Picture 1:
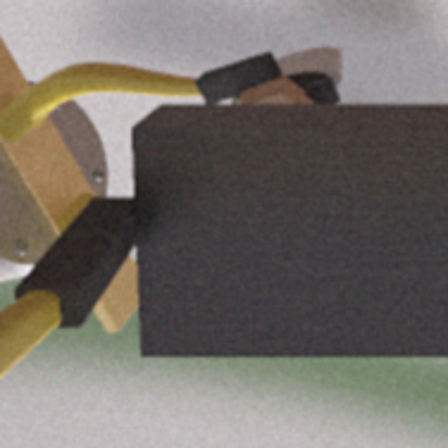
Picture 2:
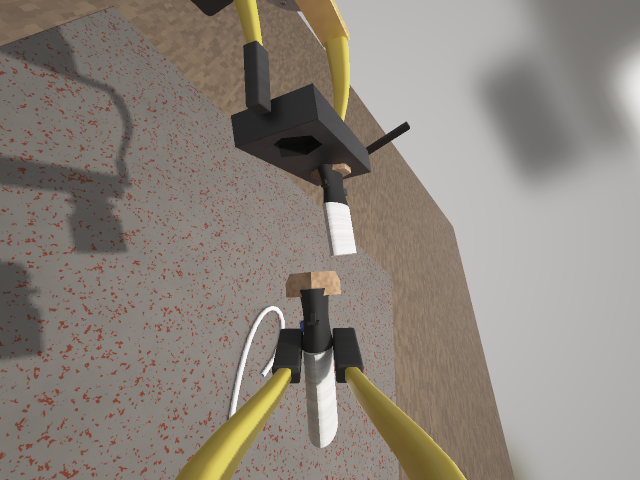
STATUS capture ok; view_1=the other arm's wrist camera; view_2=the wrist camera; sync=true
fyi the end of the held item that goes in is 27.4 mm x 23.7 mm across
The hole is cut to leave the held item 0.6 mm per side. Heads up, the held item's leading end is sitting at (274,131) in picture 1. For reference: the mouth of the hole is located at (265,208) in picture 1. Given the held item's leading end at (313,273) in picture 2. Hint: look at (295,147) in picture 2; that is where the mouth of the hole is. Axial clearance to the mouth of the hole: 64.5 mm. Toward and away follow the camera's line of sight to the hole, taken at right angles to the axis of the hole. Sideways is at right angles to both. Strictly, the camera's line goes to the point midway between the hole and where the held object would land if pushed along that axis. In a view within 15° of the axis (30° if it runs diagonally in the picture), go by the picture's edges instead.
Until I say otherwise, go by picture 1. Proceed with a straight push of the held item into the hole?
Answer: Not yet. Tilt the held item's back end 6 degrees right, pivoting on its tip. Roll it 19 degrees counterclockwise, as seen from its back end. Shift the held item 7 mm right and 9 mm towards the camera. Then guide it straight in.
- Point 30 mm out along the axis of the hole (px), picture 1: (290,157)
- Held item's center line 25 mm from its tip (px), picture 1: (282,103)
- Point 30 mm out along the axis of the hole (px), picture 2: (303,204)
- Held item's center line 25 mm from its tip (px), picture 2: (317,329)
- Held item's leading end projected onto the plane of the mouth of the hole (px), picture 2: (292,138)
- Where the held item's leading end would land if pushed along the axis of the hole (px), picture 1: (213,228)
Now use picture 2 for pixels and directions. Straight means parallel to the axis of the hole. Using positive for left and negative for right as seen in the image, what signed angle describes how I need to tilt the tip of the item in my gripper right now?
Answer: 5°
